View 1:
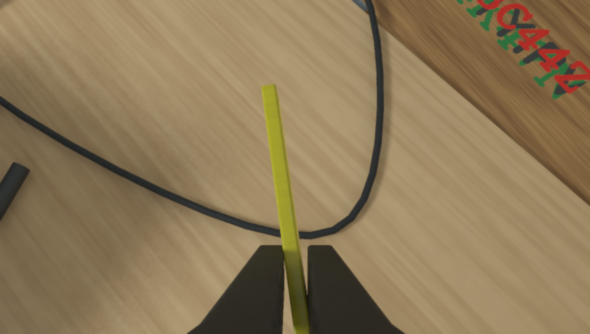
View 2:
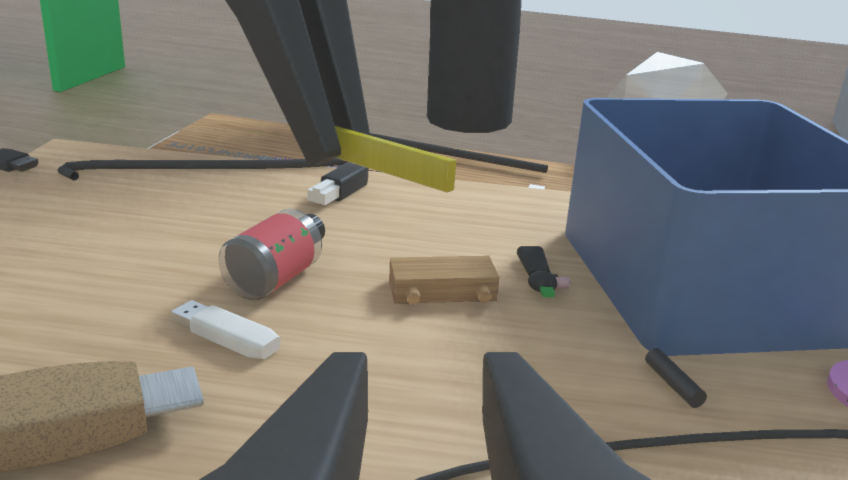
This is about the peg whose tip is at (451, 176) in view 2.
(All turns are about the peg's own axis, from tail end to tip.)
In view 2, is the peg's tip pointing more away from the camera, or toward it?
toward
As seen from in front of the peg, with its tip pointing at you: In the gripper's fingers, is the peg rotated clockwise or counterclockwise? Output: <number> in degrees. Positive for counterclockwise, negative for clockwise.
-5
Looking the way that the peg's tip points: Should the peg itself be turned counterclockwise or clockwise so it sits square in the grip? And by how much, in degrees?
5° clockwise
